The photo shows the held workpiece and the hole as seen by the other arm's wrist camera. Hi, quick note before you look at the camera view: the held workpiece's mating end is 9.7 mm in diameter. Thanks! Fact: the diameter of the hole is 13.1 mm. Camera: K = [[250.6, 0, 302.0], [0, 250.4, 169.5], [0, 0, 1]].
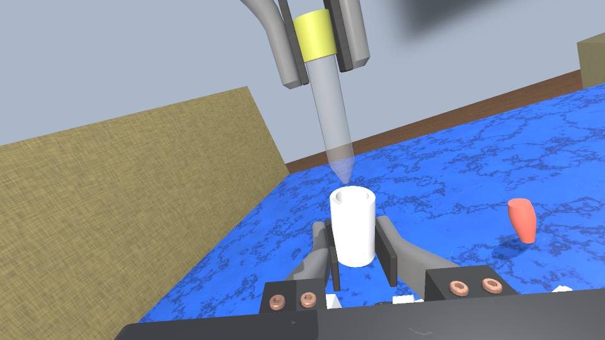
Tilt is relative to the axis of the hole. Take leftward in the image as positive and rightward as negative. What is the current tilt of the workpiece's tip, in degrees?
-8°
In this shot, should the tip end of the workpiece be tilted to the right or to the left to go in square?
It should be tilted to the left.
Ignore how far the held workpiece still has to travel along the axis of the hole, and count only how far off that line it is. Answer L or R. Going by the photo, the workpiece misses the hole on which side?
L
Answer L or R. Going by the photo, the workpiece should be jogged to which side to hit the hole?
R
